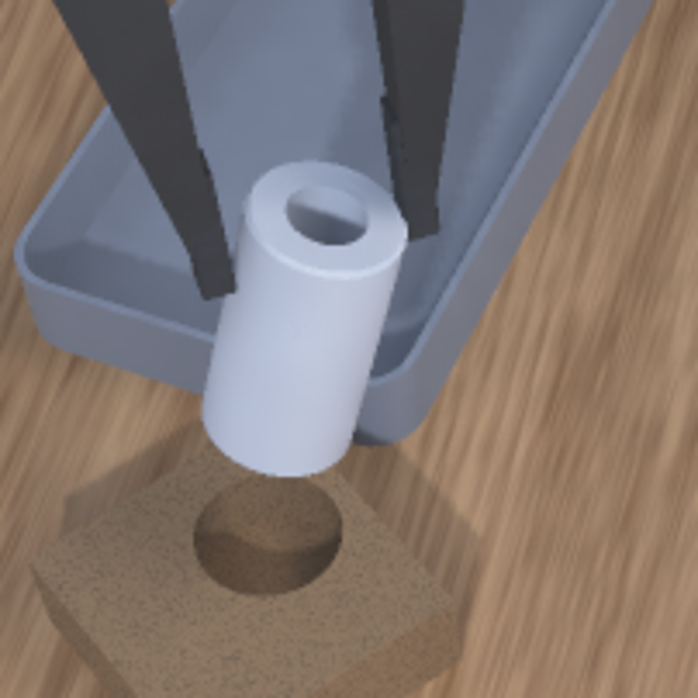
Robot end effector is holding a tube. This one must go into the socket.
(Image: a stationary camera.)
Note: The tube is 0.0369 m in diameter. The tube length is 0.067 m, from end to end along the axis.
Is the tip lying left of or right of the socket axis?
Right
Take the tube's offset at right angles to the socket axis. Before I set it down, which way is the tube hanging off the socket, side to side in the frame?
Right
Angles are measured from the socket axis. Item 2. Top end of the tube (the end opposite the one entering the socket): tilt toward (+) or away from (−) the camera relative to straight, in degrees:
-2°
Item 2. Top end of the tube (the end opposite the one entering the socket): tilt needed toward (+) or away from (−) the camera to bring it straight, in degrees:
2°
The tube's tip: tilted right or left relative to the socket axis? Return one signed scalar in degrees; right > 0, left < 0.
-17
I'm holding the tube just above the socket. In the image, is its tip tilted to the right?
No
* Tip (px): (277, 419)
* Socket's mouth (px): (268, 534)
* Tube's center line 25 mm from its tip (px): (295, 347)
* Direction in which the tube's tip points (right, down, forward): [-0.26, 0.57, 0.78]
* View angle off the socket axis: 36 degrees
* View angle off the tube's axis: 44 degrees
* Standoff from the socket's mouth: 46.3 mm
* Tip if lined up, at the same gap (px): (243, 424)
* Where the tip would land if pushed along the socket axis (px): (300, 528)
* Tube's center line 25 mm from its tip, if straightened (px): (263, 353)
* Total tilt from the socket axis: 18 degrees
